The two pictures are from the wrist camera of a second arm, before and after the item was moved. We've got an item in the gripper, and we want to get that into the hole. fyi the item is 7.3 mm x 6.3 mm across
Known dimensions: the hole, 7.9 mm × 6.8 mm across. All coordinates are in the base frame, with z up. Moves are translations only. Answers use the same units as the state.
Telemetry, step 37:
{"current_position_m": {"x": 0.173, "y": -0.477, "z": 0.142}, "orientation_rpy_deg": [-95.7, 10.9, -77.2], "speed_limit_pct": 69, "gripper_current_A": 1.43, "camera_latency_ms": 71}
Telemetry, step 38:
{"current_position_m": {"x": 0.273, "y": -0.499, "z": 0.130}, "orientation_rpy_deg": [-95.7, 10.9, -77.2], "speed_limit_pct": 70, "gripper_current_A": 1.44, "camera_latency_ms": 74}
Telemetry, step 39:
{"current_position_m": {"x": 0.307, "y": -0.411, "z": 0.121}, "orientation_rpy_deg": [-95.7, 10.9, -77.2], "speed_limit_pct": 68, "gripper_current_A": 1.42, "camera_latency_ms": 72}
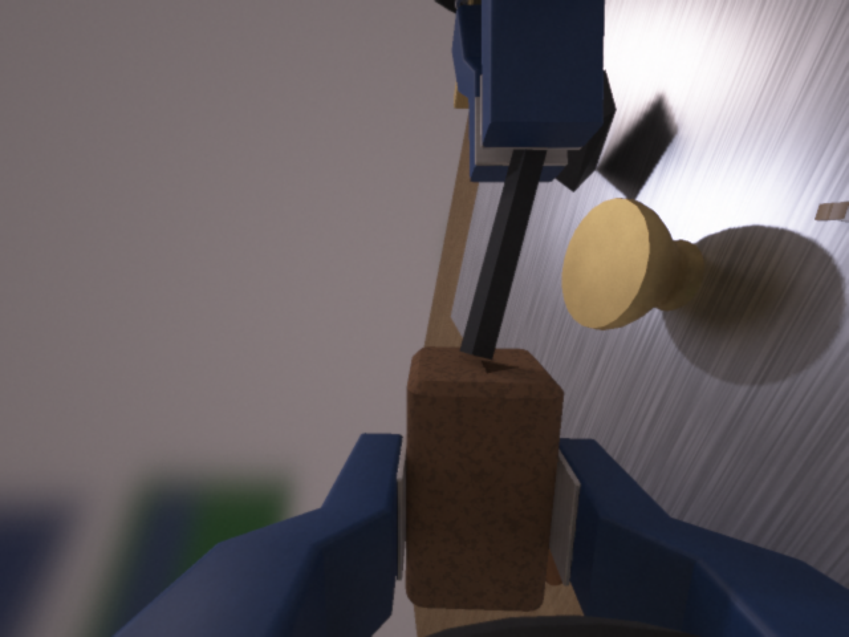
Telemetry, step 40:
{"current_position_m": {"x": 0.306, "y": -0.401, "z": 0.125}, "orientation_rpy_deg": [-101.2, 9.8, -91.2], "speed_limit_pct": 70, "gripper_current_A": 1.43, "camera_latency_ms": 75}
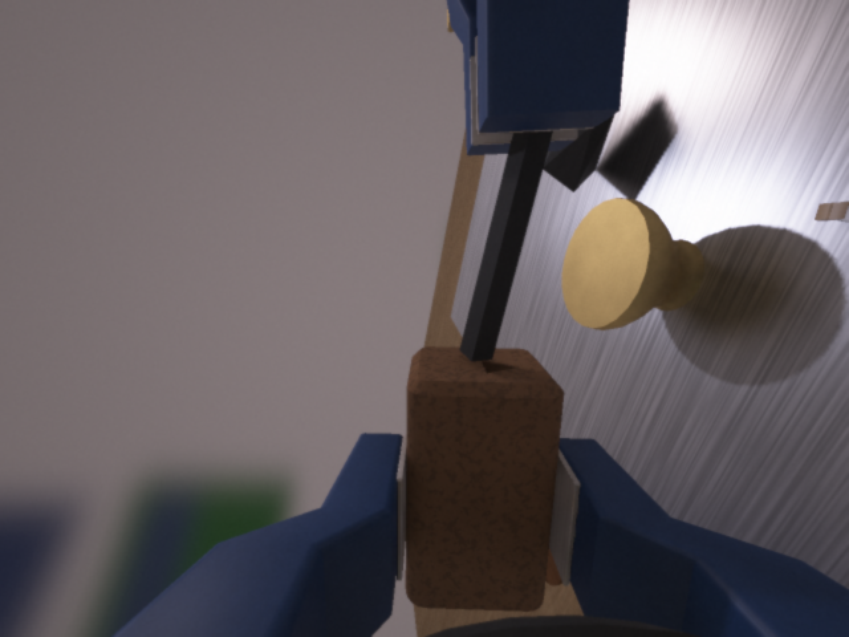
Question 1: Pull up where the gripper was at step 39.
{"x": 0.307, "y": -0.411, "z": 0.121}

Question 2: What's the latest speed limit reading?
70%

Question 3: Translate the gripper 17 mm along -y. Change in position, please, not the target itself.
{"x": 0.000, "y": -0.017, "z": 0.000}
